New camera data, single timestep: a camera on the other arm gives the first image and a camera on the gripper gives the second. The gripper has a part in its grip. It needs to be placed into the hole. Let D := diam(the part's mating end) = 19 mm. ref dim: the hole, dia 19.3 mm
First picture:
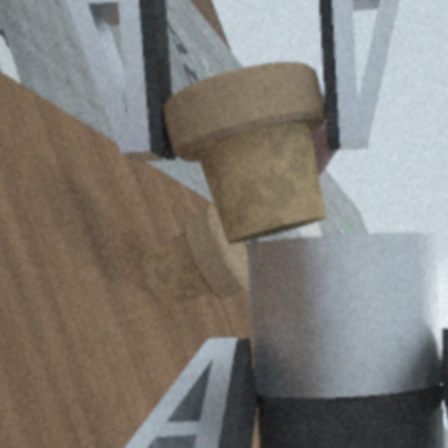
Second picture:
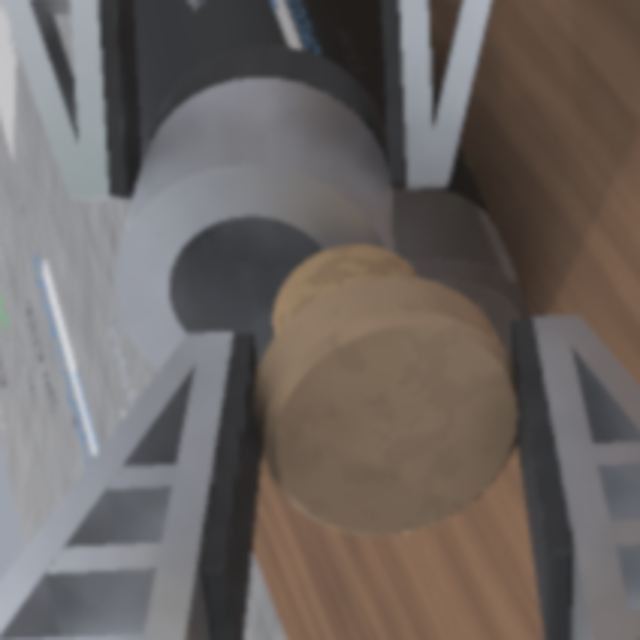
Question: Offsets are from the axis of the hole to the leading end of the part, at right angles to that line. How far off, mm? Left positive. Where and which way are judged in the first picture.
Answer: 11 mm
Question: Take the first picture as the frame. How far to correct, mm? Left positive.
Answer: -11 mm
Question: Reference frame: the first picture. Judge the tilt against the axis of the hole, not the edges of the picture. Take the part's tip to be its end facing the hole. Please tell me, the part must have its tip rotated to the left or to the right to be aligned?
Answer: To the left.
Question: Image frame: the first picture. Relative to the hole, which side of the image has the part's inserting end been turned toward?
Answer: Right
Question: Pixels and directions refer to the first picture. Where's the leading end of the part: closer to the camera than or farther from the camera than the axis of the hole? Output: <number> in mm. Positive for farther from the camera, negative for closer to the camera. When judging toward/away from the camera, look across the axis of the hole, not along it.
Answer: 3
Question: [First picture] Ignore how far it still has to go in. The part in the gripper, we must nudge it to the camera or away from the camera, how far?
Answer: To the camera, 3 mm.
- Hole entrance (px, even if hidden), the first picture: [340, 239]
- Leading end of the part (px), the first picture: [277, 230]
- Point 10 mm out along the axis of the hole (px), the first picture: [337, 179]
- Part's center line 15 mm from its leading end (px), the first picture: [254, 143]
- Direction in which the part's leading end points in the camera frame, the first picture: [0.26, 0.96, 0.08]
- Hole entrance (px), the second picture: [254, 292]
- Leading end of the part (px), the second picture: [350, 313]
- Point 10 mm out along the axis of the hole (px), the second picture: [248, 338]
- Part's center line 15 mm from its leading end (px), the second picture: [377, 382]
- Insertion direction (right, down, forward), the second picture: [-0.03, -0.52, 0.85]
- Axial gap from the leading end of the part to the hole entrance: 2 mm
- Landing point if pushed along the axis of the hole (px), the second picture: [350, 303]
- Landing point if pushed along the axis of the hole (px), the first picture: [278, 243]
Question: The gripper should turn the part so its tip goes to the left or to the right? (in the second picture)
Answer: So the tip goes to the right.
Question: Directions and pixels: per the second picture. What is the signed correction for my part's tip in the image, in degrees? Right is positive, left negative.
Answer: 12°
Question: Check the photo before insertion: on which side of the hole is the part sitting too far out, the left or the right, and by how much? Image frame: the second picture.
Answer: The right, 11 mm
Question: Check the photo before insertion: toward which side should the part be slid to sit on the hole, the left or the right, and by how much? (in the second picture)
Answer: The left, 11 mm
